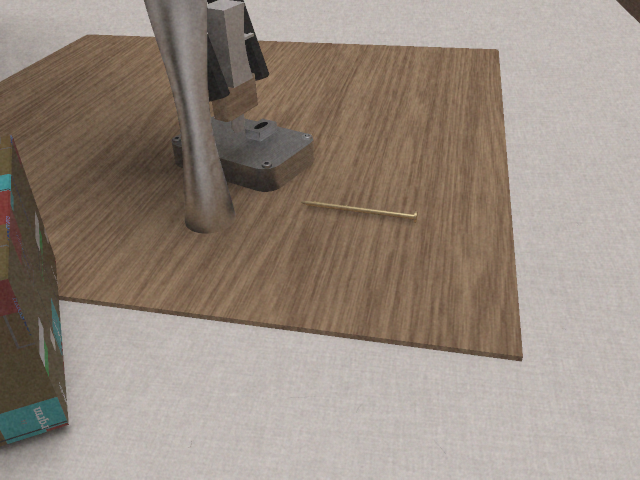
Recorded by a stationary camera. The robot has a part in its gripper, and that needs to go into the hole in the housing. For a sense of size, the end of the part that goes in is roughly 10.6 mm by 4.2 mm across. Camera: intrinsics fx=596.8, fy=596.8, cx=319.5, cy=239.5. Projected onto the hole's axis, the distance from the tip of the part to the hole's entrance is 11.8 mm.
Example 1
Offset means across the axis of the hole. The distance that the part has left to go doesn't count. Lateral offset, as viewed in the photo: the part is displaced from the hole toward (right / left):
Left
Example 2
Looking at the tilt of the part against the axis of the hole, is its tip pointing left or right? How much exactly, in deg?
Right, 1 deg
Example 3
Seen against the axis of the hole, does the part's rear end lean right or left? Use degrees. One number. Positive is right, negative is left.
-1
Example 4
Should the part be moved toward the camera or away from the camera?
away from the camera
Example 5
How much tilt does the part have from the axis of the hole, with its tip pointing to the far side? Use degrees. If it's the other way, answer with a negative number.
1
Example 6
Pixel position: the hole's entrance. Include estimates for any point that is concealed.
(261, 125)
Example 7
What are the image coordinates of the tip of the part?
(239, 130)
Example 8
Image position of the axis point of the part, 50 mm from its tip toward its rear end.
(227, 41)
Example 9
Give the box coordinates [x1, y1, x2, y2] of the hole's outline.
[254, 121, 268, 129]
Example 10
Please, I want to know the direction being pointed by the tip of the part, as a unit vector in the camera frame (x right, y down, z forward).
[0.04, 0.81, 0.59]
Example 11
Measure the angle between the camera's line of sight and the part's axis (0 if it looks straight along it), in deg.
65 deg
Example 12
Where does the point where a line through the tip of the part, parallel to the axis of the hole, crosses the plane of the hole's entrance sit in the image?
(241, 149)
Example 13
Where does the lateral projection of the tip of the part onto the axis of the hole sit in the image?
(259, 107)
